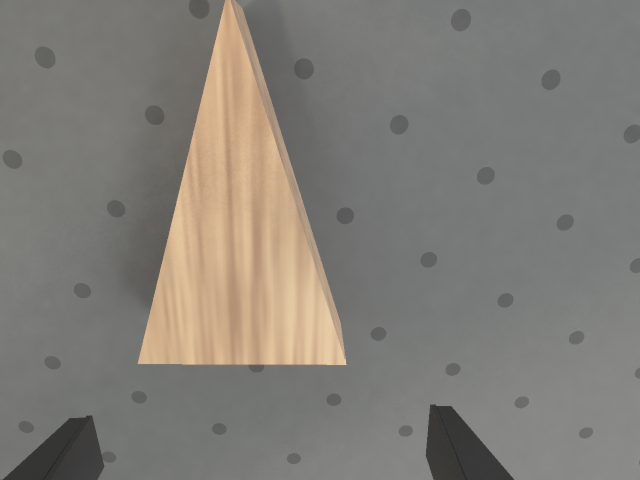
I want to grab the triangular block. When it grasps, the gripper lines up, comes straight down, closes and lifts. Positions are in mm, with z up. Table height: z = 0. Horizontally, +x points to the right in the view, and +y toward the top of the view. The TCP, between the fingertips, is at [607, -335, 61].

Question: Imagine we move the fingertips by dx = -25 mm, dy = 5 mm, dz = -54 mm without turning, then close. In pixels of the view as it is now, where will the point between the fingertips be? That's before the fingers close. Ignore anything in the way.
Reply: [199, 292]

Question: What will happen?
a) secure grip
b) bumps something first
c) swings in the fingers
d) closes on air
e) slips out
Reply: b
